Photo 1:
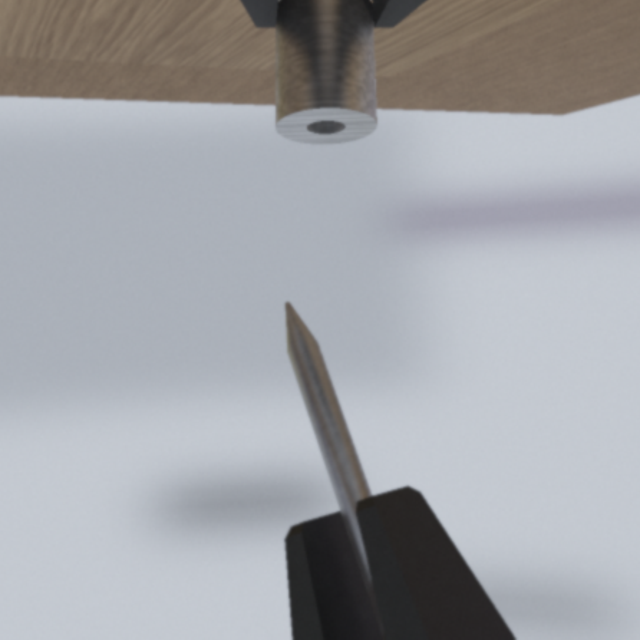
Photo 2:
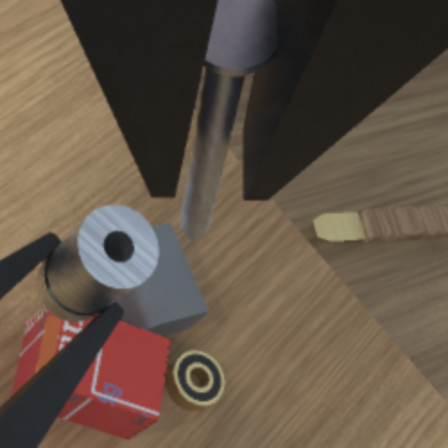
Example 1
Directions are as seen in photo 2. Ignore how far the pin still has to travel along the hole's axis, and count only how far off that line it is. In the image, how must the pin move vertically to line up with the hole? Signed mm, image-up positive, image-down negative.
+5.4 mm
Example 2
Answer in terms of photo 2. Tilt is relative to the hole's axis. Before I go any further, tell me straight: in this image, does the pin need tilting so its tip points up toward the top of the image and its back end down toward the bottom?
Yes
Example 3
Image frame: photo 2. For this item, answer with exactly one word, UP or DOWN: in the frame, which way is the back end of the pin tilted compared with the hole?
UP
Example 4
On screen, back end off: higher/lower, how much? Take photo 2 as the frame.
Higher, 5.5°
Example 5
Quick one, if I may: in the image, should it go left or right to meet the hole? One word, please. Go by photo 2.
left
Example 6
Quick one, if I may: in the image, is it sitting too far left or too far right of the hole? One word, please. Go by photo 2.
right
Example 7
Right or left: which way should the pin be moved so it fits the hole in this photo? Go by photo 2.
left
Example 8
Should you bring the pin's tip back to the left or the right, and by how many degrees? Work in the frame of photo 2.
The left, 19.3°
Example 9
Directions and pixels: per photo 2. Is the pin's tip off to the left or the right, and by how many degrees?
The right, 19.3°
